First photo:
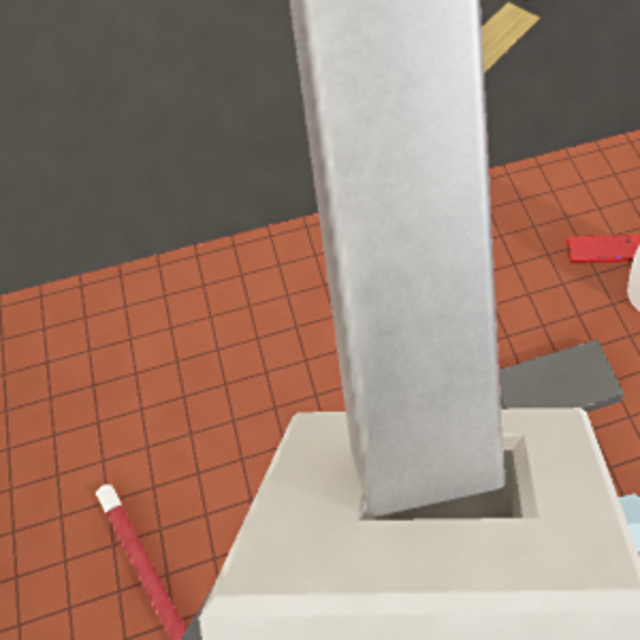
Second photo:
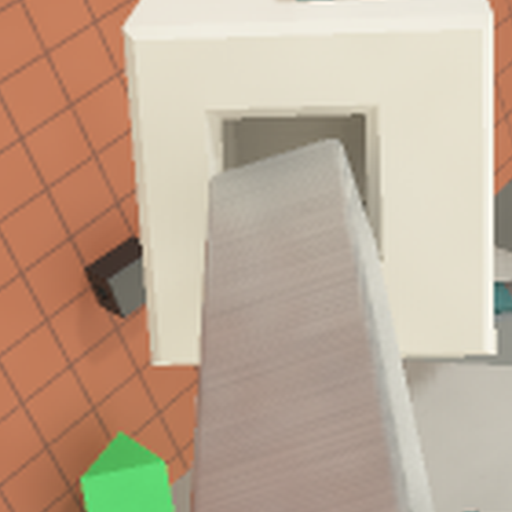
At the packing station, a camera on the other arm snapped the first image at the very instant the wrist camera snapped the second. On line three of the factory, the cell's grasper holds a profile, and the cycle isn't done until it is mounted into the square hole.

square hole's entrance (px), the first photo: (449, 472)
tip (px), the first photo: (423, 463)
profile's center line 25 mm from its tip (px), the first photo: (409, 312)
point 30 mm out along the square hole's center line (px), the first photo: (444, 283)
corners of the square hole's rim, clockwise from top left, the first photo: (386, 440), (512, 438), (523, 510), (373, 512)
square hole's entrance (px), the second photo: (295, 188)
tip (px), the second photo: (294, 216)
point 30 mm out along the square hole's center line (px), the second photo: (285, 277)
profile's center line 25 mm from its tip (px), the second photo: (301, 300)
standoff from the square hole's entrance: 1.4 mm
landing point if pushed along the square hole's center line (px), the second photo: (294, 213)
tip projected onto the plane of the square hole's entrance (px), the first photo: (424, 471)
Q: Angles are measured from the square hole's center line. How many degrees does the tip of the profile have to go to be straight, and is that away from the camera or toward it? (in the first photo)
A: 4°, toward the camera
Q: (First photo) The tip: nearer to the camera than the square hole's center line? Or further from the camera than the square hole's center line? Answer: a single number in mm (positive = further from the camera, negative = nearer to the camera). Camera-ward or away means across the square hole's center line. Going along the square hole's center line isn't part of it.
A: 0.5
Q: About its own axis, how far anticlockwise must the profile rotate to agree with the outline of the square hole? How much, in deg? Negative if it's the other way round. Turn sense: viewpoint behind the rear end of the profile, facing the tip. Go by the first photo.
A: -15
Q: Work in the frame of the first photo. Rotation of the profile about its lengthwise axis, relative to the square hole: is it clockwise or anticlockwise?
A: anticlockwise
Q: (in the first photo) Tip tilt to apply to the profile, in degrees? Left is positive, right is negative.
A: +3°
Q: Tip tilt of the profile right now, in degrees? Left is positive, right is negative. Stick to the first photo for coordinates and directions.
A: -3°
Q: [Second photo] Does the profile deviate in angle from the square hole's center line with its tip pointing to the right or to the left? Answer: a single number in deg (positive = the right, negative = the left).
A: -5
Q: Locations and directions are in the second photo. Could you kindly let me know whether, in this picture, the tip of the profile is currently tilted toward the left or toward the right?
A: The tip is tilted toward the left.
